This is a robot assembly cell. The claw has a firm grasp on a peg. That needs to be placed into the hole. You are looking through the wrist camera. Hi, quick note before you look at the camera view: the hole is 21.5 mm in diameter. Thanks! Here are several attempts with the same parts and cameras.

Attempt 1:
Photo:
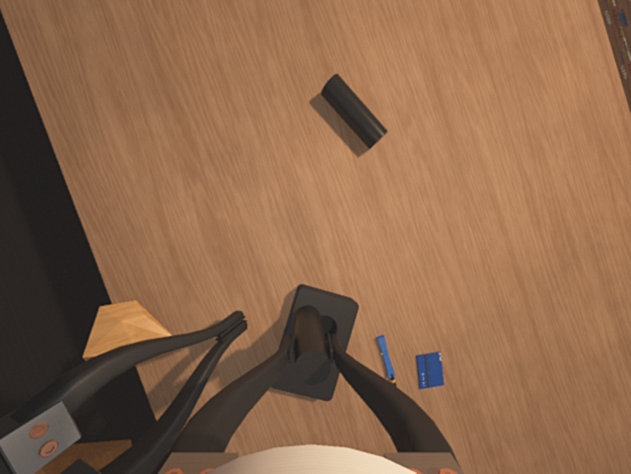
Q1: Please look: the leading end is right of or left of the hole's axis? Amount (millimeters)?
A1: Left, 9.7 mm
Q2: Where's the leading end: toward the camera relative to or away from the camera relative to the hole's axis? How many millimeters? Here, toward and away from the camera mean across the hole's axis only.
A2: Toward, 15.3 mm

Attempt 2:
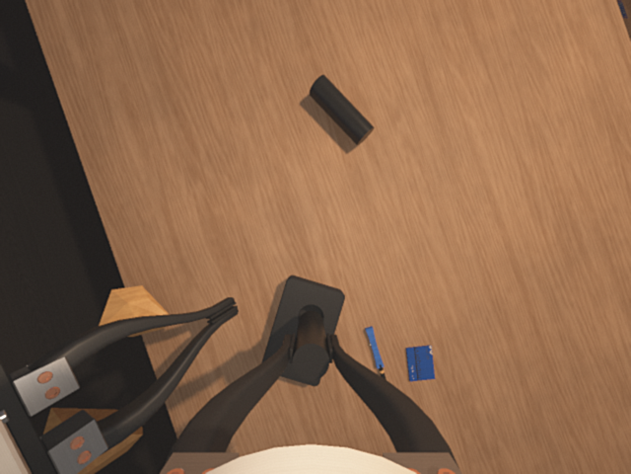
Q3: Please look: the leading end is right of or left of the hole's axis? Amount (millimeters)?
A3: 0.0 mm
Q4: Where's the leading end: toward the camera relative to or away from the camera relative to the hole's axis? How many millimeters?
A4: 0.0 mm

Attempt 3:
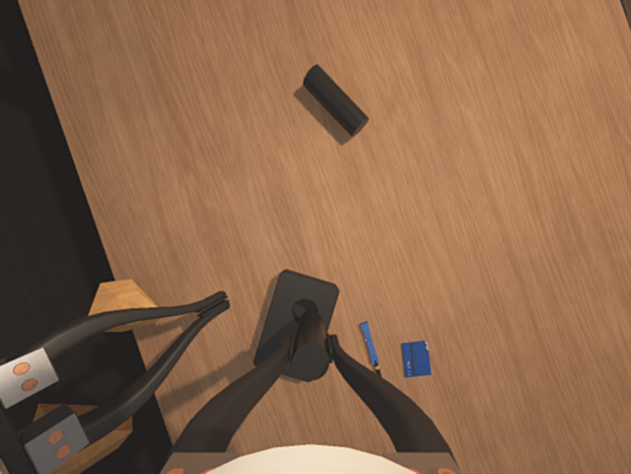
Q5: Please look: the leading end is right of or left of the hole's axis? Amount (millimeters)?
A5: Right, 5.9 mm
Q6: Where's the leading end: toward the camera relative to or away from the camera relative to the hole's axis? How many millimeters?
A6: Away, 5.9 mm

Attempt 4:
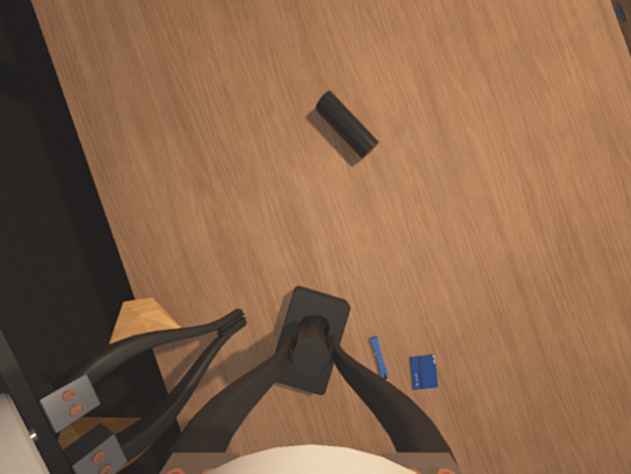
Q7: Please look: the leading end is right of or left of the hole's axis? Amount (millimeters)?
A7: Left, 5.6 mm
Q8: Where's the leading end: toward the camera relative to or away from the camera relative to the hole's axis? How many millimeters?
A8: Toward, 7.4 mm

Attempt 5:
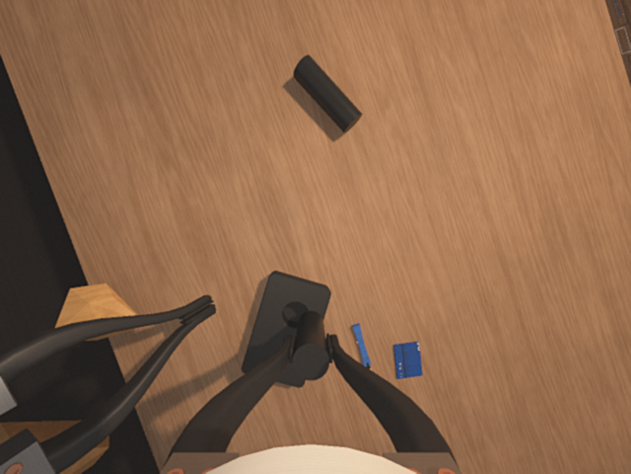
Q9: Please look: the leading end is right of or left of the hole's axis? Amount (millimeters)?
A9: Right, 12.7 mm
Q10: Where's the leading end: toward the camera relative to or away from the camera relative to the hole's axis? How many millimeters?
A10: Away, 6.6 mm
